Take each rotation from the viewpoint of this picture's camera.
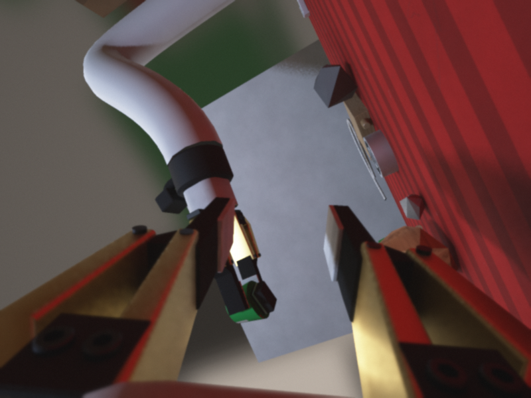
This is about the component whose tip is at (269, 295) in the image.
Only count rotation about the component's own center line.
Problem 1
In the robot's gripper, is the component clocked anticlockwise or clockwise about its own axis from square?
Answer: anticlockwise
